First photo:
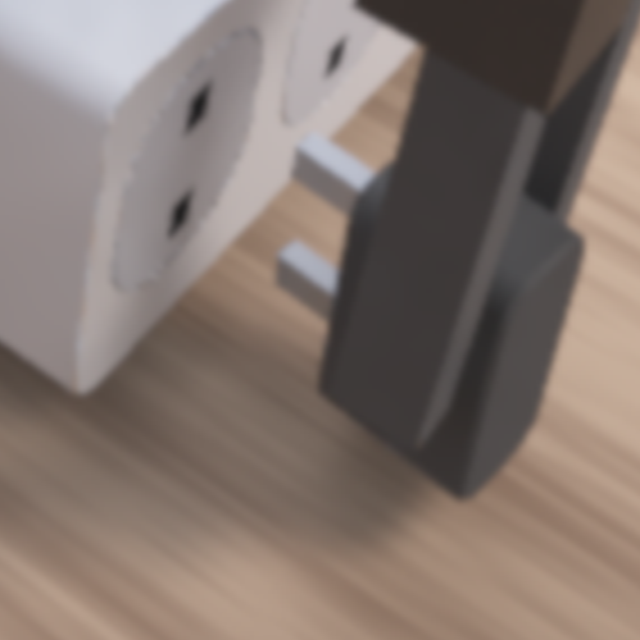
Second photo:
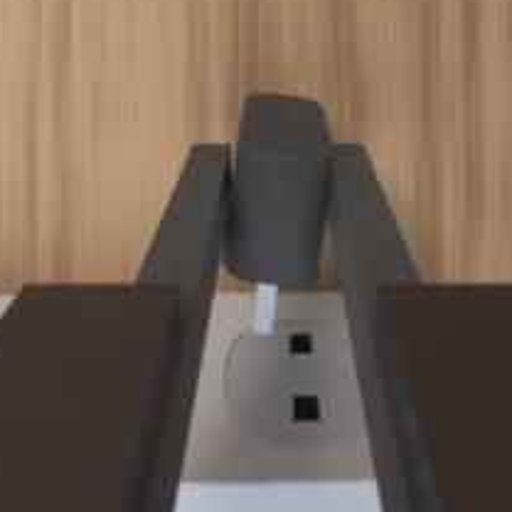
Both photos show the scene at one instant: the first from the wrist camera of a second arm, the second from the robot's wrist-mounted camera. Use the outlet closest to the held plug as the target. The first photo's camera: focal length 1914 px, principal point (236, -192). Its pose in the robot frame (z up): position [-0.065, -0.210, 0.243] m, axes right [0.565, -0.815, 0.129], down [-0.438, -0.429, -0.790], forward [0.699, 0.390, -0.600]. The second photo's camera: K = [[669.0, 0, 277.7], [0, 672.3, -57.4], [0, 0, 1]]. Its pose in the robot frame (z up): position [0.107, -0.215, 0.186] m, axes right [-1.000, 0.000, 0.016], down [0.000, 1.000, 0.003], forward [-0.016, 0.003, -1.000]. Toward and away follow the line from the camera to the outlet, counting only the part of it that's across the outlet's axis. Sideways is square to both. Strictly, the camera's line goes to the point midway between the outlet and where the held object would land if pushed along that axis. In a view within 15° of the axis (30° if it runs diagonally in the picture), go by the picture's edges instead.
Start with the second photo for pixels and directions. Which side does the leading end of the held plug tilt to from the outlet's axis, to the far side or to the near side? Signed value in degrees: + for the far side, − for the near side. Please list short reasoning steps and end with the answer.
If it were straight, the held plug would be seen about 62° from end-on
It's seen about 59° from end-on
Its back end leans 62 - 59 = 3° to the near side, so its leading end points to the far side
So: 3
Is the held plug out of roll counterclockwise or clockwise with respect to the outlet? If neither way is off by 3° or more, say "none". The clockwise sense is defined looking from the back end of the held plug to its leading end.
none
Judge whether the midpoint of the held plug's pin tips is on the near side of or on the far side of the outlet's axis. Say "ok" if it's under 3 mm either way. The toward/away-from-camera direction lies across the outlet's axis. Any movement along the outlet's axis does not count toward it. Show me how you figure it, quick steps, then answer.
The second photo: leading end at (262, 296), outlet at (303, 373)
The first photo: leading end at (291, 207), outlet at (189, 162)
Let g be the gap along the axis, d the offset away from the second photo's camera, and s the offset to the right in the second photo
s ≈ -9.0 mm
In the second photo it looks 14.7 mm out along the axis: 0.84 g + 0.54 d + 0.02 s = 14.7
In the first photo it looks -2.2 mm across the axis (down is positive): 0.65 d + 0.76 s = -2.2
Solving: g = 13.1 mm, d = 7.1 mm
So: far side
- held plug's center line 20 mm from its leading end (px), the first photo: (400, 285)
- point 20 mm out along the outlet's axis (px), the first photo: (305, 235)
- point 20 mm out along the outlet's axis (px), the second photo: (303, 281)
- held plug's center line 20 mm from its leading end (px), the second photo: (273, 211)
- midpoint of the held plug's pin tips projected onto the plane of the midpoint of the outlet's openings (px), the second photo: (262, 352)
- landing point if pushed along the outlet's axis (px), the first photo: (218, 162)
